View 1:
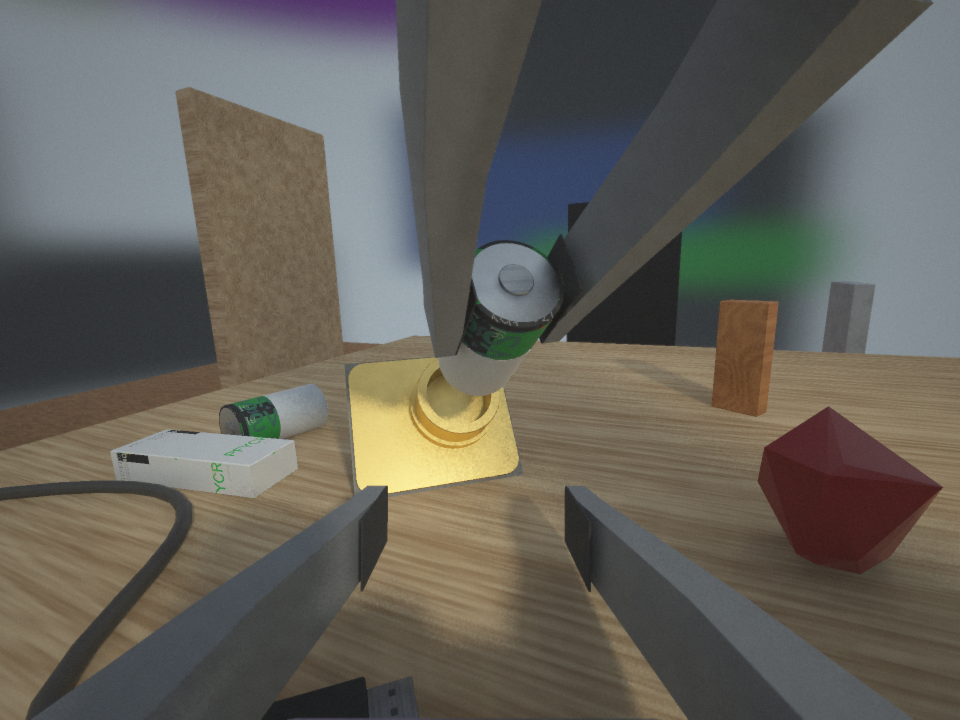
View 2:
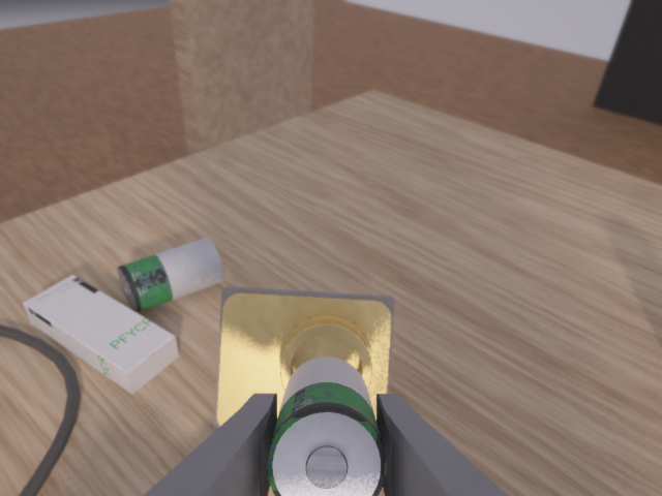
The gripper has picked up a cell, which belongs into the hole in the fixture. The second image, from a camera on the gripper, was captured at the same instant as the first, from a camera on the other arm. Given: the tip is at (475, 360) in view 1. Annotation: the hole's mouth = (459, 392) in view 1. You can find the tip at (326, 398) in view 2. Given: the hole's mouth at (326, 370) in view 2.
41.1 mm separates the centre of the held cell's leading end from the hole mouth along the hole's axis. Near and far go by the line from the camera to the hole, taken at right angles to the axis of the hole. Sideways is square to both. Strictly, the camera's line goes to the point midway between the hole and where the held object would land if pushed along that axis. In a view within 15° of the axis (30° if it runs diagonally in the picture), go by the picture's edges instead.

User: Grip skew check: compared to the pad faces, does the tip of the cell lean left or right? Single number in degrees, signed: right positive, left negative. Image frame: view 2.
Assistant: 0
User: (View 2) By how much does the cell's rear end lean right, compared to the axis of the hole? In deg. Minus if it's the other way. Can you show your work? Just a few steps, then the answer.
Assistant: Tip at (326, 398)
50 mm back along its center line: (326, 449)
If it were straight, that would be at (326, 449)
The difference has a component of 0.5 px right
At about 3.38 px/mm, that's 0.5 / 3.38 = 0.1 mm
Its rear end leans asin(0.1 / 50) = 0° that way
Answer: 0
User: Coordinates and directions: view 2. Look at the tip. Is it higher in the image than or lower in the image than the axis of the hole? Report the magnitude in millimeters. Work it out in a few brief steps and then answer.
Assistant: Tip at (326, 398), hole at (326, 370)
Gap along the axis ≈ 41.1 mm
Pushed straight in, it lands at (326, 371)
Its miss has a component of 1.3 px toward the bottom of the picture
Scale that way ≈ 2.1 px/mm
Offset = 1.3 / 2.1 = 0.6 mm
Answer: 0.6 mm lower
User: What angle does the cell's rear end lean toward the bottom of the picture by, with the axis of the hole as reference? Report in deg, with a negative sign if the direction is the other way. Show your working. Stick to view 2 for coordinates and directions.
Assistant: Tip at (326, 398)
50 mm back along its center line: (326, 449)
If it were straight, that would be at (326, 449)
The difference has a component of 0.5 px toward the bottom of the picture
At about 3.36 px/mm, that's 0.5 / 3.36 = 0.1 mm
Its rear end leans asin(0.1 / 50) = 0° that way
Answer: 0
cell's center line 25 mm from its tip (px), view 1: (489, 334)
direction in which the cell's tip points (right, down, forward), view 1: [-0.21, 0.41, 0.88]
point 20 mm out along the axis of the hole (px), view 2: (326, 381)
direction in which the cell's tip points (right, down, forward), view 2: [-0.01, -0.01, 1.00]
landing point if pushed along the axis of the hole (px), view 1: (459, 393)
